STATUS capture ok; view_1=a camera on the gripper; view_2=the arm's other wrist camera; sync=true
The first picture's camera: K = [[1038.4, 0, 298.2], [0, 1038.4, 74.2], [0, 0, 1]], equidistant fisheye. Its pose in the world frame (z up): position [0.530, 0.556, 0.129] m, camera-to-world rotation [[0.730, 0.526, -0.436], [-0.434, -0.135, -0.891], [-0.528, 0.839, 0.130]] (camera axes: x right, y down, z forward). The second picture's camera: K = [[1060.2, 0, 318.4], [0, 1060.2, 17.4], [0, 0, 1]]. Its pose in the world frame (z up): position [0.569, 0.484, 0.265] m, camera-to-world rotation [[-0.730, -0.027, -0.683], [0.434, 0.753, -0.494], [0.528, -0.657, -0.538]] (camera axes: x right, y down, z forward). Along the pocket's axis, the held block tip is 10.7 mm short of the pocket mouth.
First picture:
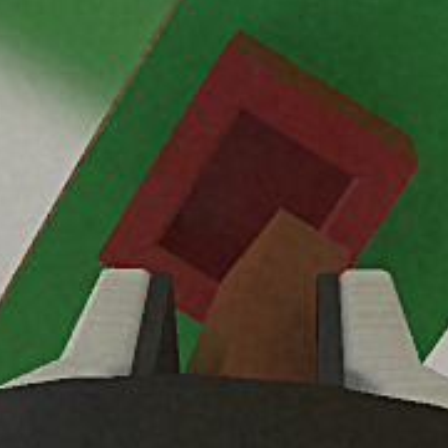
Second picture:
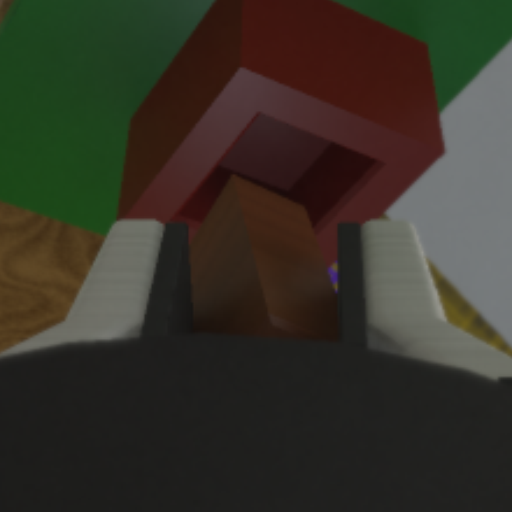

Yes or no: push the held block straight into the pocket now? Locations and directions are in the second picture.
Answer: No. Tilt the held block's tail end 8° left and 21° farther from the camera, pivoting on its tip. Roll it 2° counterclockwise, as seen from its tail end. Move the held block 0.0051 m right and 0.0037 m farther from the camera. Then push it straight in.
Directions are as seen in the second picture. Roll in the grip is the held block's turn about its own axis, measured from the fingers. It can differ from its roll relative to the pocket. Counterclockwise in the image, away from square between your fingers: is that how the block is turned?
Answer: No
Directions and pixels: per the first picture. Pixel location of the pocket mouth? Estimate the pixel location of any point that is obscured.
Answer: (253, 213)
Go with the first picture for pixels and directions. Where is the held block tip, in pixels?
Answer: (285, 264)
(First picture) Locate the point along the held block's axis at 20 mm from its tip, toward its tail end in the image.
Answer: (249, 370)
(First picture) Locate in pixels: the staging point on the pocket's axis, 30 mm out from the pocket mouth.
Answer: (233, 283)
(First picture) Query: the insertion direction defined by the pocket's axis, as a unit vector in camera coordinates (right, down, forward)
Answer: [0.04, -0.13, 0.99]
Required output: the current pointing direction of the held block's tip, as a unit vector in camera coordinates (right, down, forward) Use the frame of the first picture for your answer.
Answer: [0.20, -0.47, 0.86]
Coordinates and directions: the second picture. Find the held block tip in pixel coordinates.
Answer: (236, 238)
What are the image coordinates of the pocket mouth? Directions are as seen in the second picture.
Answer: (275, 192)
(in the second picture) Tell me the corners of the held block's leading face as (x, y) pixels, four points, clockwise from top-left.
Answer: (233, 178), (296, 206), (239, 296), (176, 270)
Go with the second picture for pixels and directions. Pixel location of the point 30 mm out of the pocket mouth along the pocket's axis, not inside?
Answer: (276, 392)
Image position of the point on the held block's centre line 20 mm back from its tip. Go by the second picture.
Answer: (259, 333)
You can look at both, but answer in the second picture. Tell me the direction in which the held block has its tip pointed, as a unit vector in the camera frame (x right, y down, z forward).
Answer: [-0.20, -0.33, 0.92]
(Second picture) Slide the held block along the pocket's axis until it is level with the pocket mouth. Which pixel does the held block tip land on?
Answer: (238, 174)
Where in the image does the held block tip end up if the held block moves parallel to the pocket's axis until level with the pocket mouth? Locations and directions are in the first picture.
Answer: (289, 240)
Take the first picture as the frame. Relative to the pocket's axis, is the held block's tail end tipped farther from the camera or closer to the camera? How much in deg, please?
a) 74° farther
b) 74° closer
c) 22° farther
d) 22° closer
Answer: c
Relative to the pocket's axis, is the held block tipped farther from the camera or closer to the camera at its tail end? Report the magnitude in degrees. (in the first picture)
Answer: farther, 22°
